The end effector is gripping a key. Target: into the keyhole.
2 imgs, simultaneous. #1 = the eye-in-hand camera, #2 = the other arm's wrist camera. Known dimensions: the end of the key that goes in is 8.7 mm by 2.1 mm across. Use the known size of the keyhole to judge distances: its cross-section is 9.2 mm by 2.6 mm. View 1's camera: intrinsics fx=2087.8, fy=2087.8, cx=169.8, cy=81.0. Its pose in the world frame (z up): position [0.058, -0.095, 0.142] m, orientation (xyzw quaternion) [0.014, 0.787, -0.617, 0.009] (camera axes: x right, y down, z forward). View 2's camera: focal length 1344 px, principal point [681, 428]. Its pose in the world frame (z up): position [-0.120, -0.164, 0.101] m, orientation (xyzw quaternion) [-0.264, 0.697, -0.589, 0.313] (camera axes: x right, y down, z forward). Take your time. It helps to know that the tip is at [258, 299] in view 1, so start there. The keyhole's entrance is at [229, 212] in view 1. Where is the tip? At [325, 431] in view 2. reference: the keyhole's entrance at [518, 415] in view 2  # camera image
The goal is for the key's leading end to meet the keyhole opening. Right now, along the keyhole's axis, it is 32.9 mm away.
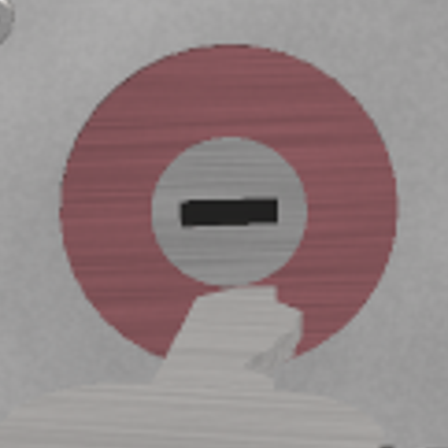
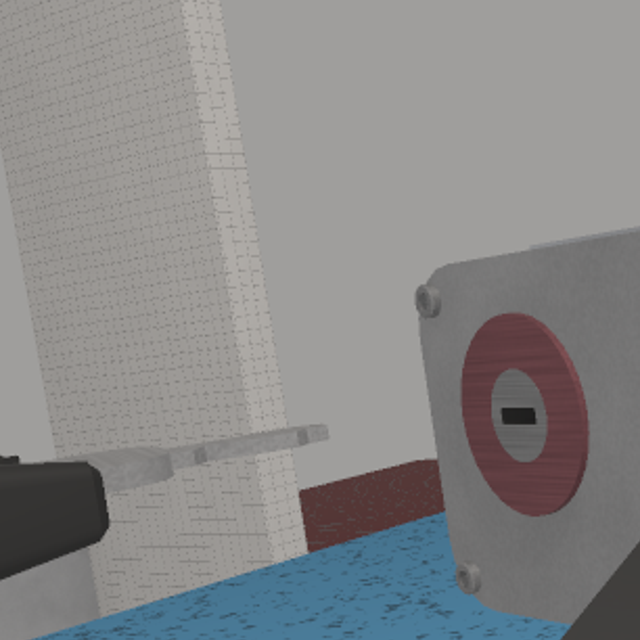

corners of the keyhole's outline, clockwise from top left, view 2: [500, 408], [534, 407], [537, 424], [502, 424]
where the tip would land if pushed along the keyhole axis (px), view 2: [519, 395]
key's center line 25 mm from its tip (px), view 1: [200, 429]
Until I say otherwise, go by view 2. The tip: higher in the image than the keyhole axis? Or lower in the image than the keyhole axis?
higher
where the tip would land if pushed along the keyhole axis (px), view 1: [240, 179]
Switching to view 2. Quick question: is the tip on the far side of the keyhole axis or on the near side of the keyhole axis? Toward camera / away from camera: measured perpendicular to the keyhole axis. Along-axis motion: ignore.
near side
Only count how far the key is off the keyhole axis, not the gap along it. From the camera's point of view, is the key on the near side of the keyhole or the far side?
The near side.
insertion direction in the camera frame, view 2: [0.74, -0.17, 0.66]
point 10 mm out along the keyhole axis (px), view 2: [464, 426]
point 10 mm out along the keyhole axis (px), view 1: [233, 245]
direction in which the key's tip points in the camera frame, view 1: [0.20, -0.25, 0.95]
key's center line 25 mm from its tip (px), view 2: [135, 465]
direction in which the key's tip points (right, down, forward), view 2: [0.86, -0.17, 0.49]
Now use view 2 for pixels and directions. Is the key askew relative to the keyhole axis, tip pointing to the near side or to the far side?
near side
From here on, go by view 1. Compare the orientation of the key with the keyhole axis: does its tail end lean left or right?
left
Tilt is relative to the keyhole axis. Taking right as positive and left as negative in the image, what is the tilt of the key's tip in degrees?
12°
